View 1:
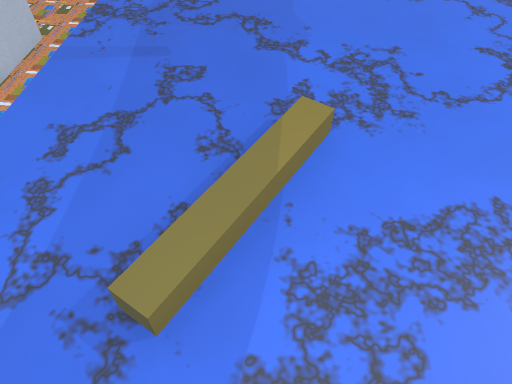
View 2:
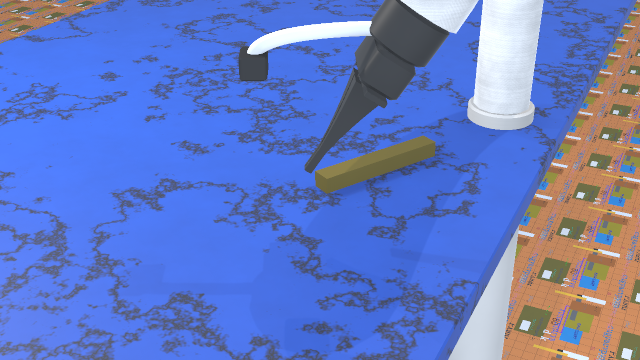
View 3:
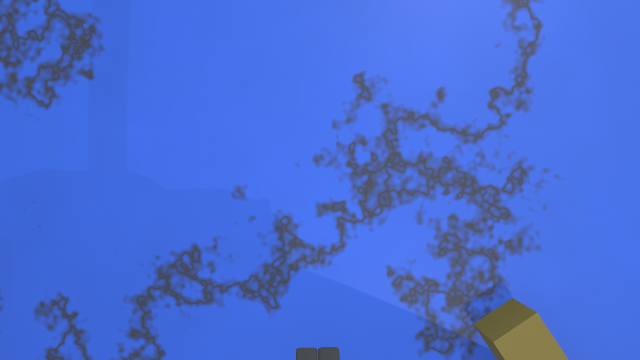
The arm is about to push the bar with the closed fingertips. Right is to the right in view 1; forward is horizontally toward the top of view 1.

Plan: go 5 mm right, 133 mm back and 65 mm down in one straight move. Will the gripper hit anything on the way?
Yes.
